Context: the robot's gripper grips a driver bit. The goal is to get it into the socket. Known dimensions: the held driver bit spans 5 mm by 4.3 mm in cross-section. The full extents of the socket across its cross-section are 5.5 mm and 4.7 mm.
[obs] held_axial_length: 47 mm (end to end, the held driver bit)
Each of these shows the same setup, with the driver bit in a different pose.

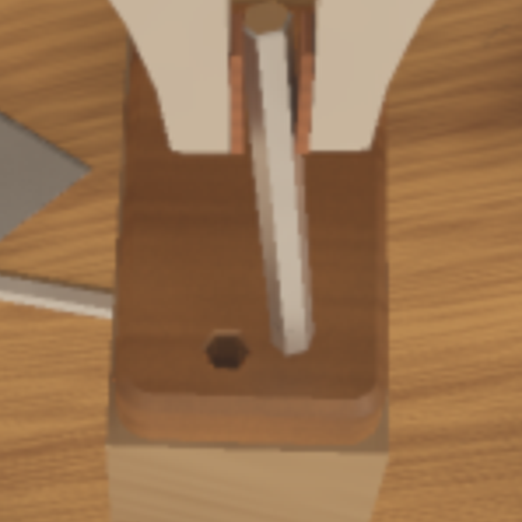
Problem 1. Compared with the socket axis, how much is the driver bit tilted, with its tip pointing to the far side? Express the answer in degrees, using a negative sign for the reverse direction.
-4
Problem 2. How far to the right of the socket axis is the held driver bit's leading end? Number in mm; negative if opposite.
+7.8
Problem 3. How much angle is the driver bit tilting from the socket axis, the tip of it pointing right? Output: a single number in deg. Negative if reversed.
+8

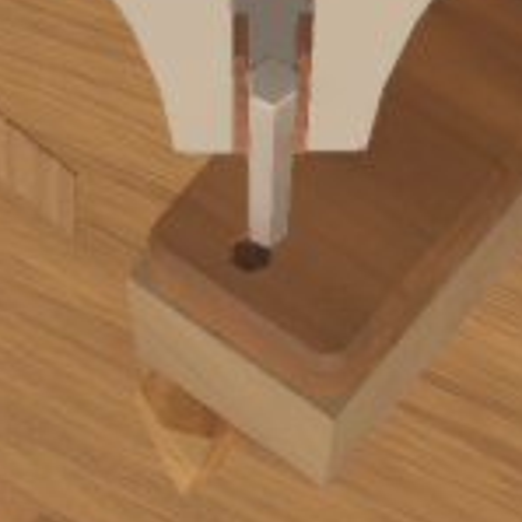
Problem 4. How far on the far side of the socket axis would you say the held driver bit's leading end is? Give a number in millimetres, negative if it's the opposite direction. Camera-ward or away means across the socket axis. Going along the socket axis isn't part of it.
-4.2
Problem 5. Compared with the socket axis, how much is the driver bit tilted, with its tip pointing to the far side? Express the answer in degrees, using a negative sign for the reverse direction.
+18
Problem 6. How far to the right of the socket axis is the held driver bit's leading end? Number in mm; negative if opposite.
+2.1
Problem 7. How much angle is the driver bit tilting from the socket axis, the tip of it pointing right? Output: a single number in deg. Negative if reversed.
0

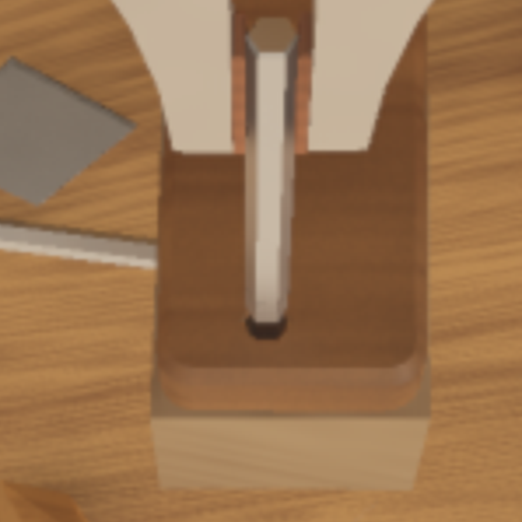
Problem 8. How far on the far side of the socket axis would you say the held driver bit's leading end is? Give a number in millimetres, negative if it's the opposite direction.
0.0
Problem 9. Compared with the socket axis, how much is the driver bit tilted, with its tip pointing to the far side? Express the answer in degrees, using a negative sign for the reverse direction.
0
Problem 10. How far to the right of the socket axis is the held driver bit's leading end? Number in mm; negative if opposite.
0.0
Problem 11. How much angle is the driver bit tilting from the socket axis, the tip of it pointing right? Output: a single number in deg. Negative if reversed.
0

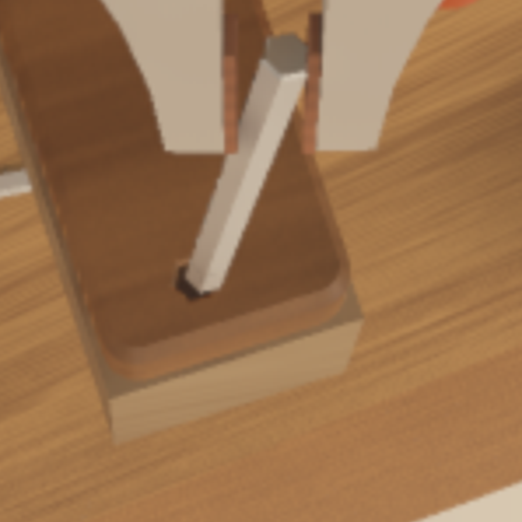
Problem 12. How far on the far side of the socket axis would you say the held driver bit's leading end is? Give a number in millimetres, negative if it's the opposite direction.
-2.6
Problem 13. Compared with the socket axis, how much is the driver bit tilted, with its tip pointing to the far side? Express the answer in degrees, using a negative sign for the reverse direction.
-3
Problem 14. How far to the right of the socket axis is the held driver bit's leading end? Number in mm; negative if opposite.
+1.2
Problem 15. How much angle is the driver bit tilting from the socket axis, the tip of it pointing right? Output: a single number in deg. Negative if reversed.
-8

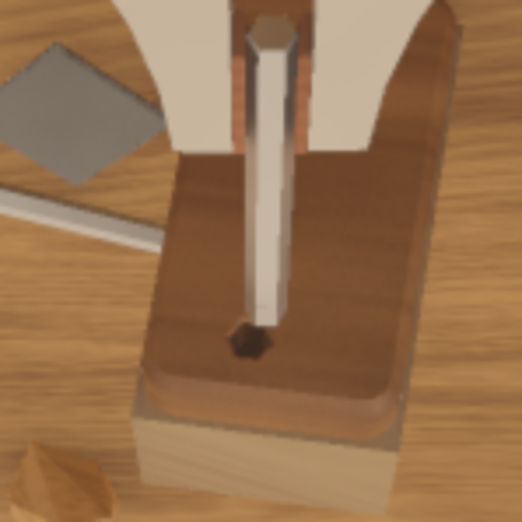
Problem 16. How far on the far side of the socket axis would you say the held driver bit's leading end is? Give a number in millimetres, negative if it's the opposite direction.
-0.7
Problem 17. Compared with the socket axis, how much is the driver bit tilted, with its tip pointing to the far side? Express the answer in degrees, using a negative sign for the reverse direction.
-2
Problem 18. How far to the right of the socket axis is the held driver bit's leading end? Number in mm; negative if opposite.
+1.9
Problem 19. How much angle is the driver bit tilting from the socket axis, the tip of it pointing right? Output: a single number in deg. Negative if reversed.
0

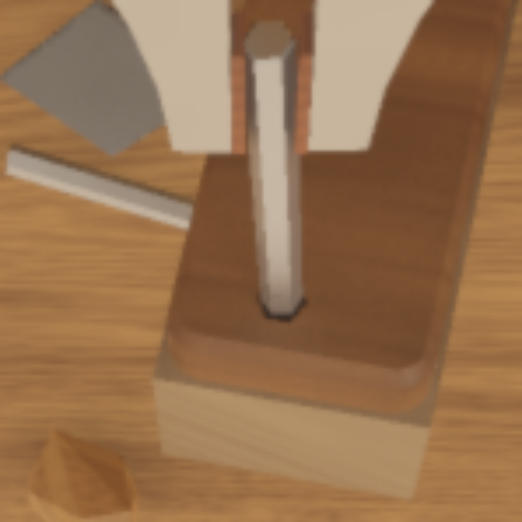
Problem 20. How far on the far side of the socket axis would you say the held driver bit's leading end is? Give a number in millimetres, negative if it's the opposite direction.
+0.1
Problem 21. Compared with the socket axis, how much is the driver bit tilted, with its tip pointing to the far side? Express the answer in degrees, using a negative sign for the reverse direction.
+2
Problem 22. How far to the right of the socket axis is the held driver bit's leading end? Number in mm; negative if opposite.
0.0
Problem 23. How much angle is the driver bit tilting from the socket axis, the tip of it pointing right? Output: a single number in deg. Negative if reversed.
+3

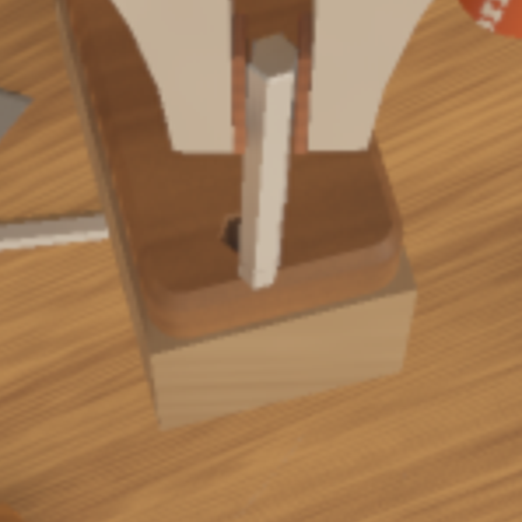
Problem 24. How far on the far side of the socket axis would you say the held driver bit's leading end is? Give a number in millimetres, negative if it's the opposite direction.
-7.5
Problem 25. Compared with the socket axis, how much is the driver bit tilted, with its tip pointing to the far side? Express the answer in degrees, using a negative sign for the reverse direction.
+8
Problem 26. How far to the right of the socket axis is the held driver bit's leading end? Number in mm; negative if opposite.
+1.9
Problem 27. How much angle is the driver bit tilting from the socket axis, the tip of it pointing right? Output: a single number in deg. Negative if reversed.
-1

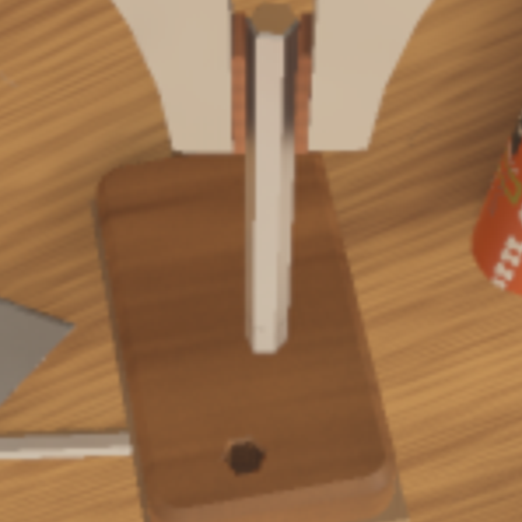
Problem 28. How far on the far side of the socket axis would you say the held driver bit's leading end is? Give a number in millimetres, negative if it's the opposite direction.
+3.1
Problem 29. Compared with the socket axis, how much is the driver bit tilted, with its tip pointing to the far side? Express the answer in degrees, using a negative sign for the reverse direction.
0
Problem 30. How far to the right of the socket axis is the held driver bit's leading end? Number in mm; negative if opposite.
+3.3
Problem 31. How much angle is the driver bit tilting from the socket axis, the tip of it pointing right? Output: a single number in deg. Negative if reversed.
-2
